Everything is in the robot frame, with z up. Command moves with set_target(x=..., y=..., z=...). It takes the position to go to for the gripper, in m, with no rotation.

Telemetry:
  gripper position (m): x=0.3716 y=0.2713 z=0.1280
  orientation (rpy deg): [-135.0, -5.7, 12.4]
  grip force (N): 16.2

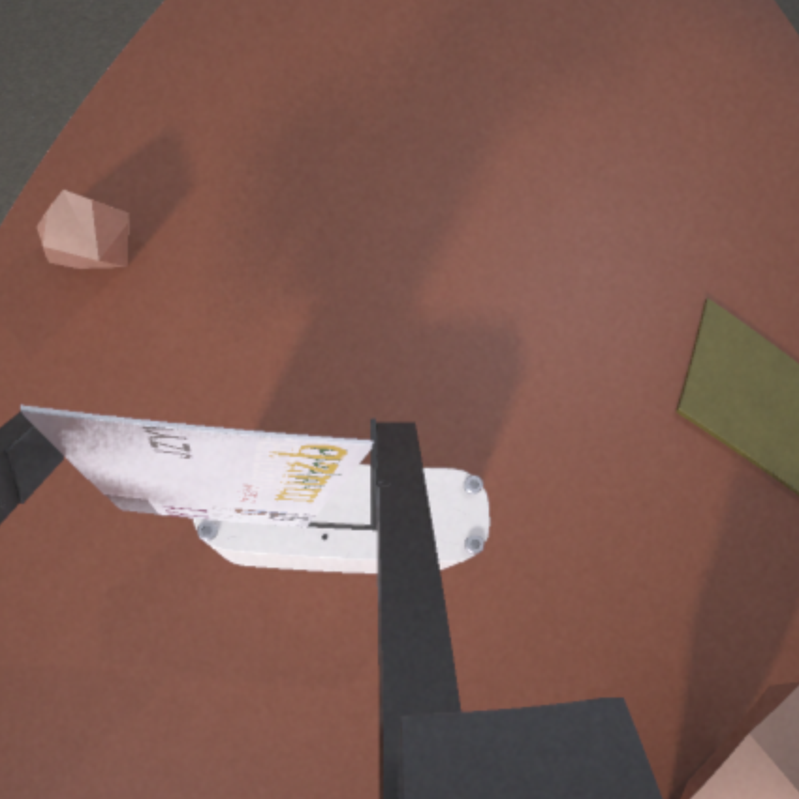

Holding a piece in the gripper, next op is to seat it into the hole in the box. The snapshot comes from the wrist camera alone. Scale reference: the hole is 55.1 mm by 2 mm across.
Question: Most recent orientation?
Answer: [-135.0, -5.7, 12.4]

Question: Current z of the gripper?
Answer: 0.1280
